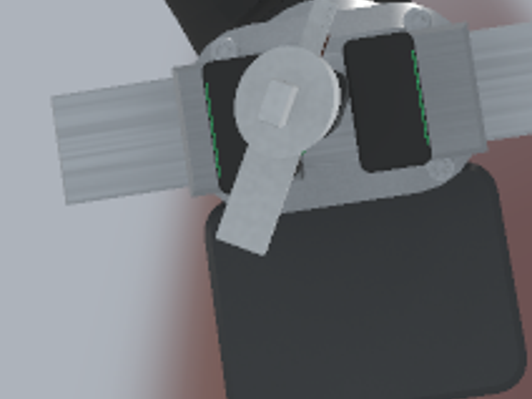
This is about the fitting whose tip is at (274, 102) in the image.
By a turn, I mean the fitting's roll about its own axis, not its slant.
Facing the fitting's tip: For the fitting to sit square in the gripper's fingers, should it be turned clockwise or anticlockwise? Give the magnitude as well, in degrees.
anticlockwise, 28 degrees
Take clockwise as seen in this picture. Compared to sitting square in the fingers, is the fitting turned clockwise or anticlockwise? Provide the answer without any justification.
clockwise
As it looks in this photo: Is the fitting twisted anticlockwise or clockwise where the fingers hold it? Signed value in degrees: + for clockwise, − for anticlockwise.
28
